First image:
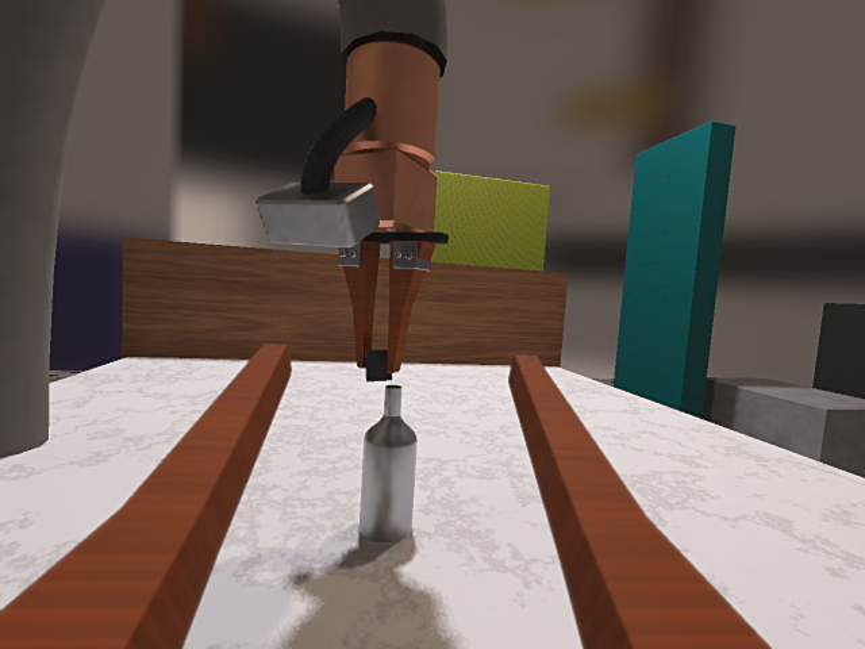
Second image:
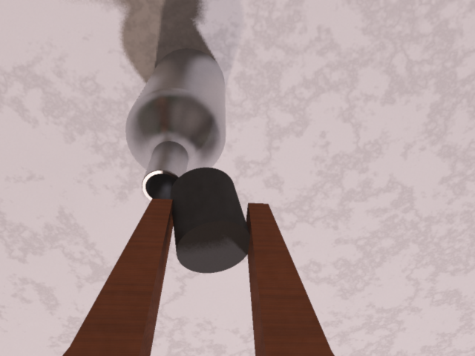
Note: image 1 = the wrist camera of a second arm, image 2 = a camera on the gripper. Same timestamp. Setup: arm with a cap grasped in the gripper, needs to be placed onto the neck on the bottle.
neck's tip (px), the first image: (393, 386)
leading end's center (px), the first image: (379, 381)
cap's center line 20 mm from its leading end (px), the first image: (378, 351)
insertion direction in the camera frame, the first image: [-0.06, 1.00, 0.08]
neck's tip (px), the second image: (162, 188)
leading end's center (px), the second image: (202, 192)
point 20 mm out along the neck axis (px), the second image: (150, 233)
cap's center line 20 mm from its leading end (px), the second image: (214, 247)
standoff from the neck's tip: 2.0 mm
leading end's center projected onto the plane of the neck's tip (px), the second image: (203, 188)
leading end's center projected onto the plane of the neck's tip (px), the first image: (379, 384)
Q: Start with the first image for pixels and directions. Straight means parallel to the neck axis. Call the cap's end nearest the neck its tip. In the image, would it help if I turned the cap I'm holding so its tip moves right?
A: No
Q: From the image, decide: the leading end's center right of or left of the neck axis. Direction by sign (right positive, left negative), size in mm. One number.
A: -9.8
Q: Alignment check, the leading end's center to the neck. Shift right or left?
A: right
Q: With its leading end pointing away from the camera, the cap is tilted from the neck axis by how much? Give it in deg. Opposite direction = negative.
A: -11.4
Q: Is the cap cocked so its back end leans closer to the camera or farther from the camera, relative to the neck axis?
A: farther
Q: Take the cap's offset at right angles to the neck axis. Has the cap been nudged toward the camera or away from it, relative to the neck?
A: Away from it
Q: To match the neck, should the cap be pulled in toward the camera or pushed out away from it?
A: Pulled in
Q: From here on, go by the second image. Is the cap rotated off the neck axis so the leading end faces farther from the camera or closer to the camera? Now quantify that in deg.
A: closer, 5.4°
